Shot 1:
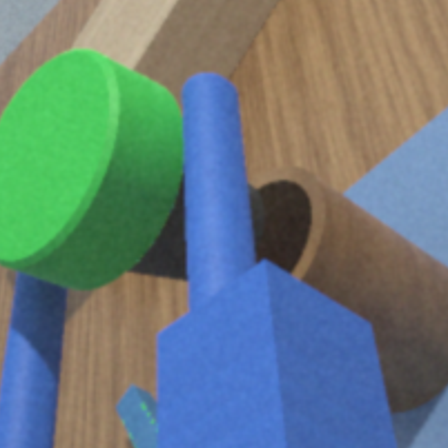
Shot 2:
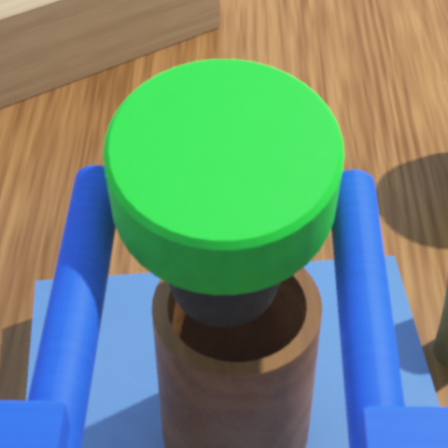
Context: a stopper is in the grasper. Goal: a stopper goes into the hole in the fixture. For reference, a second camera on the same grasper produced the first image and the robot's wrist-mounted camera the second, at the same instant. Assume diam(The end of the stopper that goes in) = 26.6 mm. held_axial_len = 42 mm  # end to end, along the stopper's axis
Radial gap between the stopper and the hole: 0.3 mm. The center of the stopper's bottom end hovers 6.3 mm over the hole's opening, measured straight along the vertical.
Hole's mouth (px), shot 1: (256, 244)
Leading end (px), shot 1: (222, 231)
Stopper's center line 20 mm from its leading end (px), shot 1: (141, 197)
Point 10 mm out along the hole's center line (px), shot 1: (217, 220)
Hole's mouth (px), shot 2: (237, 304)
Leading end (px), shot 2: (224, 278)
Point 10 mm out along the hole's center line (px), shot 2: (237, 270)
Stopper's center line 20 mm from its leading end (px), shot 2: (224, 221)
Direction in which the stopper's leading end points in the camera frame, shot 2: [-0.02, 0.58, 0.81]
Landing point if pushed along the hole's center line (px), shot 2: (224, 299)
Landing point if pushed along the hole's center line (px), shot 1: (246, 246)

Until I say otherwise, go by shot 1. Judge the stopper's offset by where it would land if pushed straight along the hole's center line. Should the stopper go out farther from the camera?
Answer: No

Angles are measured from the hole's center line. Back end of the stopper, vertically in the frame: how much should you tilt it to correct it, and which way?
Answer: 6°, up

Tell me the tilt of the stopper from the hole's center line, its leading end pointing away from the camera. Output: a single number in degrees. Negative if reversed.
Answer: 9

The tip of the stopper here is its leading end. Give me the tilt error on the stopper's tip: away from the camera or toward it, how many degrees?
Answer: Away from the camera, 9°

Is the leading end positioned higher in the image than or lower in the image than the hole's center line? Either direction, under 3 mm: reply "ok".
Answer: ok

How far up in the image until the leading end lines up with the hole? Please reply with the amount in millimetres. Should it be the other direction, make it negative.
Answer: 1.3
